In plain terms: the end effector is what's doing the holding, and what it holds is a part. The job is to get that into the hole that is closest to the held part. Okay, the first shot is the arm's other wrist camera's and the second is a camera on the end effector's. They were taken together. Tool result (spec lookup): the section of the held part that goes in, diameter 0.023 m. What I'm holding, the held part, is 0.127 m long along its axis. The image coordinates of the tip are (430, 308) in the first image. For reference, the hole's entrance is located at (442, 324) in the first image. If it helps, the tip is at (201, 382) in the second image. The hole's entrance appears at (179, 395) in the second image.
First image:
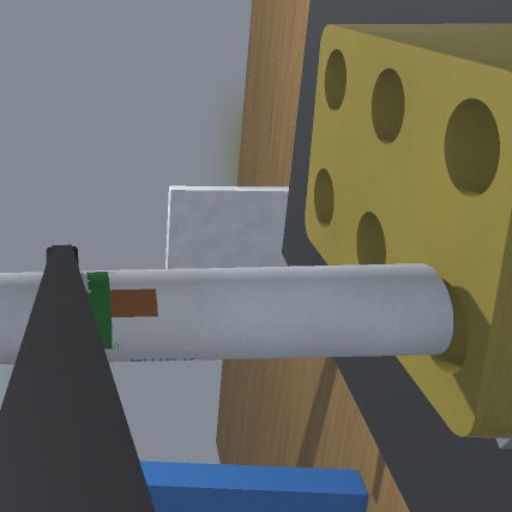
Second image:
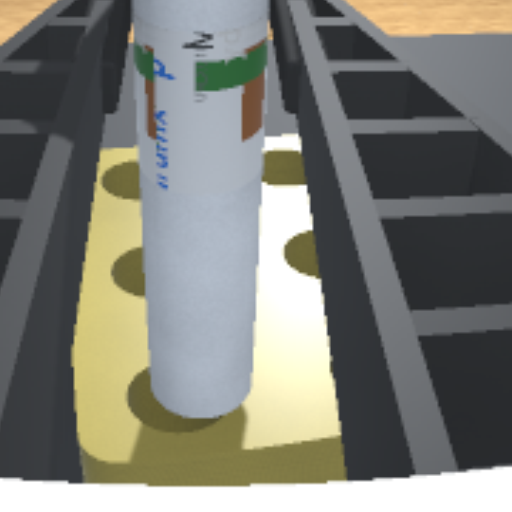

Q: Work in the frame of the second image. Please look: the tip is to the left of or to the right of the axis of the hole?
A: Right

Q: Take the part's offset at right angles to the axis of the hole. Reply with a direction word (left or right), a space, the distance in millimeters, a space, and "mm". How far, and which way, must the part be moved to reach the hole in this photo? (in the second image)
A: left 5.1 mm

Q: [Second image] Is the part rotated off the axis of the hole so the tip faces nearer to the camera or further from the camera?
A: Further

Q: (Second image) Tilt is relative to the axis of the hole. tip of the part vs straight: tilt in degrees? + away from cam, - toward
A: +4°

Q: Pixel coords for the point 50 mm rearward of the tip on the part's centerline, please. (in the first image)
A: (239, 312)

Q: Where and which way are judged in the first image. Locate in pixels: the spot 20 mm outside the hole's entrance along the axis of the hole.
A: (364, 322)

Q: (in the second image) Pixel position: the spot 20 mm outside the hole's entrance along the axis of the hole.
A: (177, 332)

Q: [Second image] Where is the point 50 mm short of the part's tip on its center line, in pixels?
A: (200, 213)

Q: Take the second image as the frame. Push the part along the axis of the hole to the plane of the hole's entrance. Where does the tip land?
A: (201, 394)

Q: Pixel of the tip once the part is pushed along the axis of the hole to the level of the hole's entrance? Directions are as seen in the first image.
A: (446, 308)
